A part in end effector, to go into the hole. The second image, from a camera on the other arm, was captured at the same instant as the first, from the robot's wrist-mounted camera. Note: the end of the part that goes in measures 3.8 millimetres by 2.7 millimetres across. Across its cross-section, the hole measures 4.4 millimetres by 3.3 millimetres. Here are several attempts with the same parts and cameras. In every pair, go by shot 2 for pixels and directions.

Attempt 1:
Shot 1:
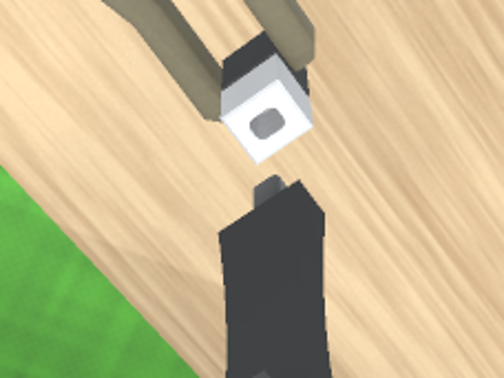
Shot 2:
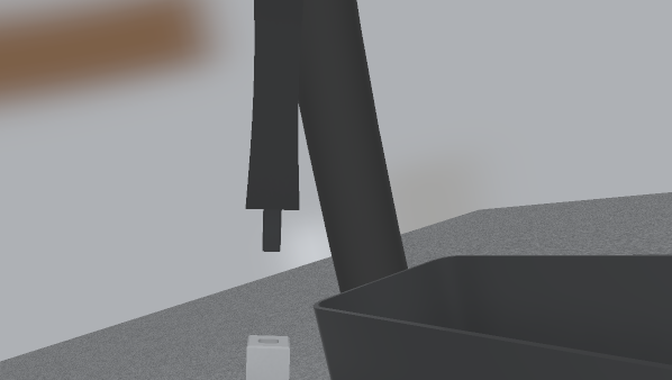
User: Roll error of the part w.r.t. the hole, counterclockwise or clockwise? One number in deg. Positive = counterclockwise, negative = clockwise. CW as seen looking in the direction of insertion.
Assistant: 0.0

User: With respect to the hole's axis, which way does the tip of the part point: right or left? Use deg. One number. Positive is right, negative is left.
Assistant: 0.0
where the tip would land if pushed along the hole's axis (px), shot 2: (268, 340)

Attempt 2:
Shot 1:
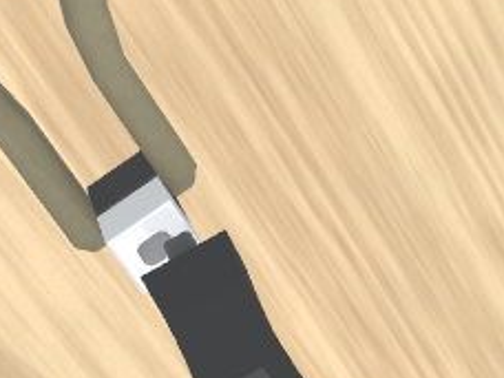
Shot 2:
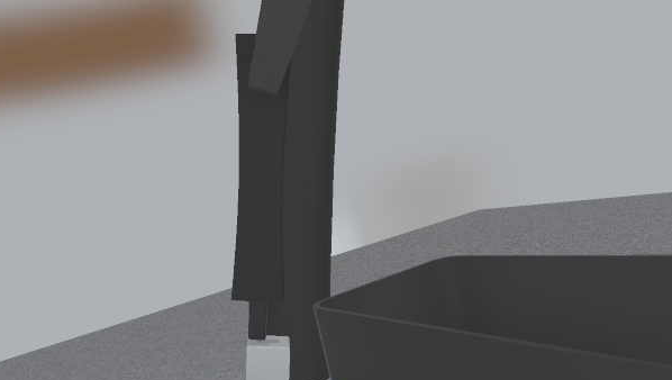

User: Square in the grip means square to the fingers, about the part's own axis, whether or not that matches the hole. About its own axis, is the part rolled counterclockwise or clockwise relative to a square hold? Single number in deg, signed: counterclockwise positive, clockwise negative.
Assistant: -10.1

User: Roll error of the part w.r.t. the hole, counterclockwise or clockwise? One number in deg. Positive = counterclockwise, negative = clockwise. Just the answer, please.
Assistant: -5.3

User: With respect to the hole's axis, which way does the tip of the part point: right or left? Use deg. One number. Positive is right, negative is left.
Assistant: 0.0
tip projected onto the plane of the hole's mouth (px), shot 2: (257, 338)
